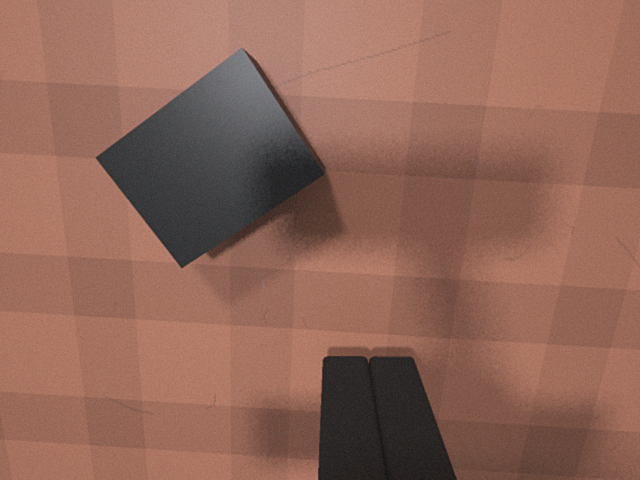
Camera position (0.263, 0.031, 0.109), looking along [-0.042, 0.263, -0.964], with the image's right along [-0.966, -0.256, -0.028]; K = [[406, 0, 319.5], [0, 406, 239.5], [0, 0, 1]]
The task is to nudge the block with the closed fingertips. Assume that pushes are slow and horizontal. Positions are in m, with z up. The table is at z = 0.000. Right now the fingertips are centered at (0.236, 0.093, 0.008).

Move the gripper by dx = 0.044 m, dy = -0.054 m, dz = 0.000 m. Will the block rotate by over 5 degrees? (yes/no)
yes

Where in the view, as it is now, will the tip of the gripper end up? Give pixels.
(256, 142)
